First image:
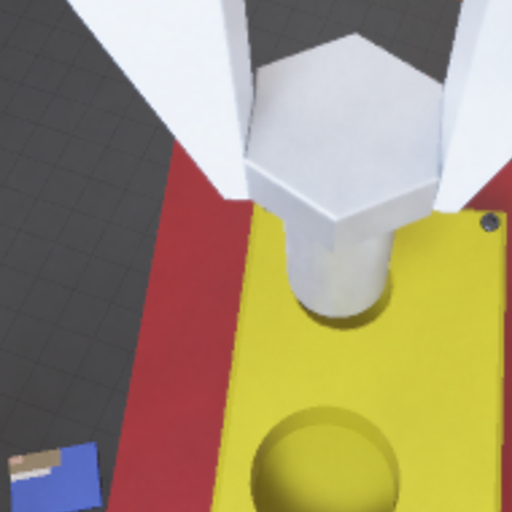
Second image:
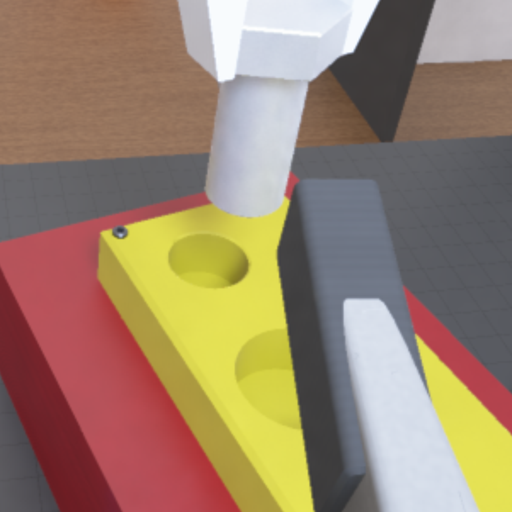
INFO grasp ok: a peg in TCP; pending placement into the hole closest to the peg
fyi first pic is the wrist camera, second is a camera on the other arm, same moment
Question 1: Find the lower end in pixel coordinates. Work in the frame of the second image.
(243, 195)
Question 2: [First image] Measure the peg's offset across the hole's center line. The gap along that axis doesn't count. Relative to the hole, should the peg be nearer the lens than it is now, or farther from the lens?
Farther
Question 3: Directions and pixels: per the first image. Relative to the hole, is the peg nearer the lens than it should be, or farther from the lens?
Nearer
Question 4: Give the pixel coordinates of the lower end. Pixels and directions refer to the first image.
(337, 272)
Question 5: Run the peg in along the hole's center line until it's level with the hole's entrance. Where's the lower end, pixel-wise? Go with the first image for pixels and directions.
(334, 330)
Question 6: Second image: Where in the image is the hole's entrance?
(208, 258)
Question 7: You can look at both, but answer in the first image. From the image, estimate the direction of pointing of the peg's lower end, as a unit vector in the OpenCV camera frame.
[-0.04, 0.38, 0.92]
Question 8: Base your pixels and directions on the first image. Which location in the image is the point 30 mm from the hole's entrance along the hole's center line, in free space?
(347, 237)
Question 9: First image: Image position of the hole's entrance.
(343, 282)
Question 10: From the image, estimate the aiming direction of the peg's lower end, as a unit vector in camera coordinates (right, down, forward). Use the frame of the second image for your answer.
[-0.05, 0.79, 0.61]
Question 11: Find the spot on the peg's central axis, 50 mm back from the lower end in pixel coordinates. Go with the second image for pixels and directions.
(268, 57)
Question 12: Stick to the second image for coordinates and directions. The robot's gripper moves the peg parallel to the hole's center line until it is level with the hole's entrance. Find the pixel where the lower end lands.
(226, 287)
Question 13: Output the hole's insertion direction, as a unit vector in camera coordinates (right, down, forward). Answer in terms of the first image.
[-0.04, 0.38, 0.92]
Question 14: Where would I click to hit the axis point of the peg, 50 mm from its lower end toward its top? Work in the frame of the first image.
(343, 170)
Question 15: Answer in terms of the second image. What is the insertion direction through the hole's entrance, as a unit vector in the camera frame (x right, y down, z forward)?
[-0.05, 0.79, 0.61]
